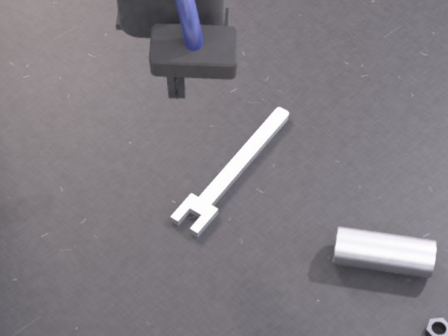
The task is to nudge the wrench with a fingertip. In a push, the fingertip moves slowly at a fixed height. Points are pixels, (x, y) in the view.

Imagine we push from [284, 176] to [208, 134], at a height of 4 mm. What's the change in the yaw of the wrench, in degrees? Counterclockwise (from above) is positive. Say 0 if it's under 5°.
40
